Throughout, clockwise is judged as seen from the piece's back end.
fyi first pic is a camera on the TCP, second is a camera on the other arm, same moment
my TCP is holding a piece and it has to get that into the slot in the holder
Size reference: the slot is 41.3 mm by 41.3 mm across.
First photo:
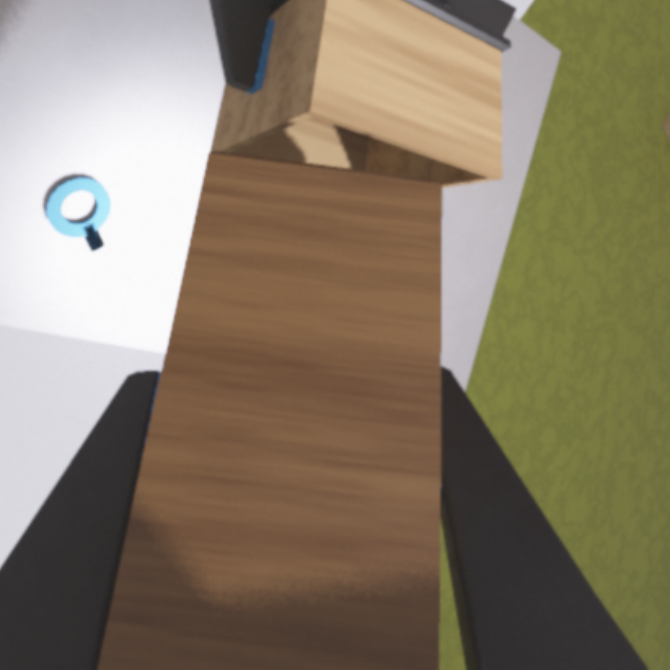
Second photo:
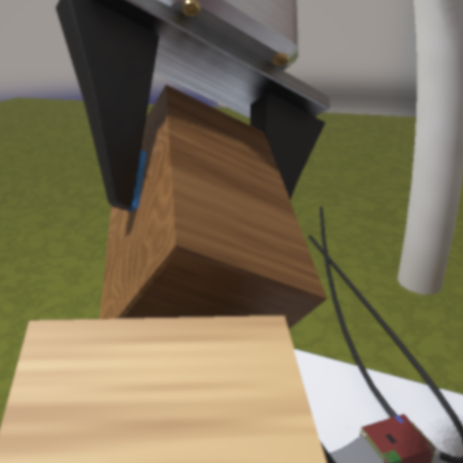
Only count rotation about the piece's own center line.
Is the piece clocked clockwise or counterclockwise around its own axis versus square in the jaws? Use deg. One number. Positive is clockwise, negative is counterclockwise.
+2
